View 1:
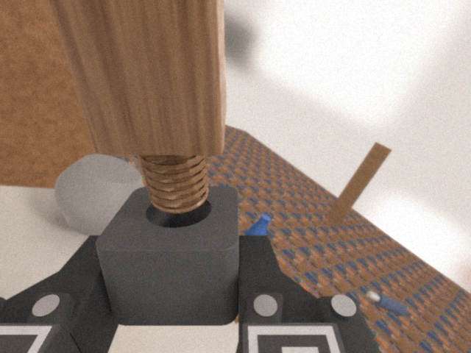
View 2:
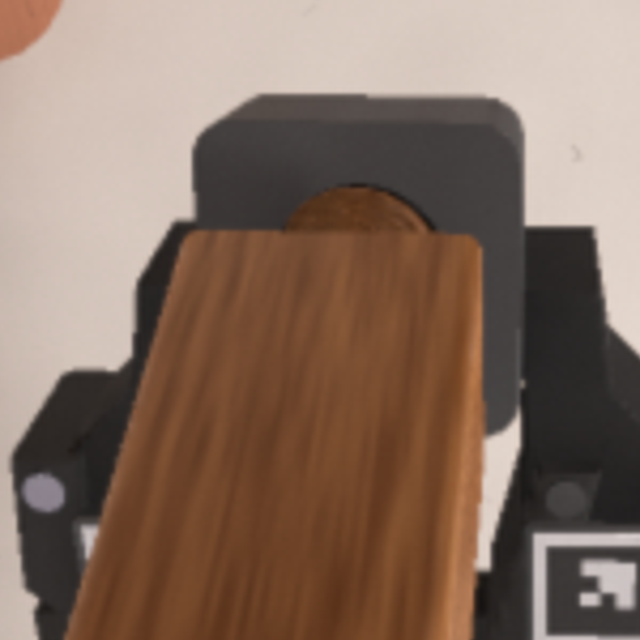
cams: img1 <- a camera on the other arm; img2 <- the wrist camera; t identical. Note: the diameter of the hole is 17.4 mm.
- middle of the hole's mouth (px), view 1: (179, 209)
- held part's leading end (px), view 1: (179, 194)
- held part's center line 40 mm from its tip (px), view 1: (156, 27)
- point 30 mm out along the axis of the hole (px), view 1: (168, 93)
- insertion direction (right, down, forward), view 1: [0.00, 0.92, 0.40]
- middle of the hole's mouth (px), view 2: (362, 273)
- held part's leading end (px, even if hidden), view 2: (358, 261)
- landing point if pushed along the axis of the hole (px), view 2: (362, 254)
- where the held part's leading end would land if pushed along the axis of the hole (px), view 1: (180, 205)
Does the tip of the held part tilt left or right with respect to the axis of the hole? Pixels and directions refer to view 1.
right
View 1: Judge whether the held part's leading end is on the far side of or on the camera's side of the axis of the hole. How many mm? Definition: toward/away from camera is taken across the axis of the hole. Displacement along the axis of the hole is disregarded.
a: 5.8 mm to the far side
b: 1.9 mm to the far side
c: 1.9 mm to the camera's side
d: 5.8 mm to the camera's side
b
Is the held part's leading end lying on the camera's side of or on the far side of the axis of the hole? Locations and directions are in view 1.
far side
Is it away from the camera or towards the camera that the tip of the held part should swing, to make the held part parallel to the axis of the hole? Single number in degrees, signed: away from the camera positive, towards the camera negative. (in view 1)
-14
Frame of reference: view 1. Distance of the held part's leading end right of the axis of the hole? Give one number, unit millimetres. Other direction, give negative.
0.5
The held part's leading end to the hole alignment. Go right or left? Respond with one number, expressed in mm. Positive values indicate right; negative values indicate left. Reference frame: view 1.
-0.5
